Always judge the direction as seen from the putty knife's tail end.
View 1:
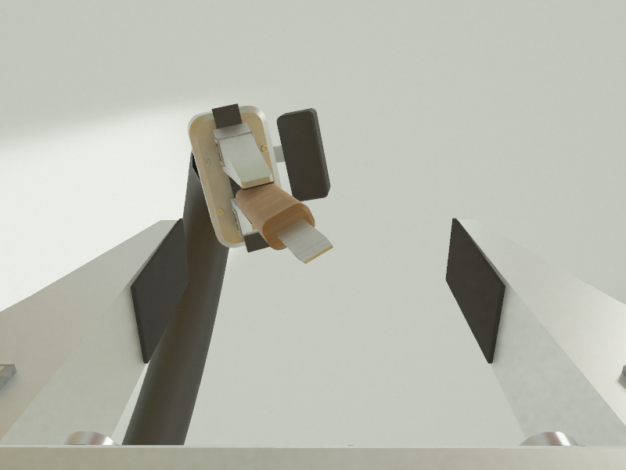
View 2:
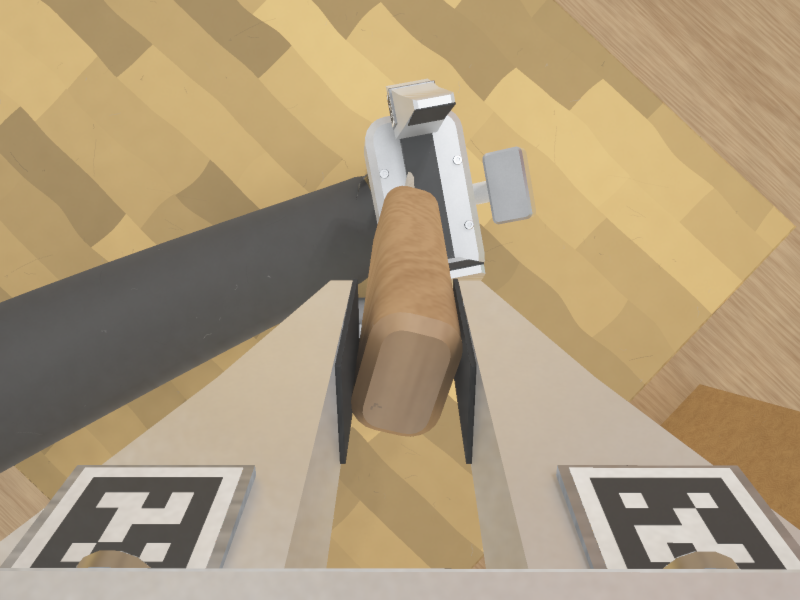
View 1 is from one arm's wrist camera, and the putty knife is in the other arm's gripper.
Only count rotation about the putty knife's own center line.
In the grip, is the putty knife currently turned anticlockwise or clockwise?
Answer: clockwise
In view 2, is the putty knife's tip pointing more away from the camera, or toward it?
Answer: away
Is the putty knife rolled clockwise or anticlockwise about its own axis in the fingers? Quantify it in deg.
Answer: 15° clockwise
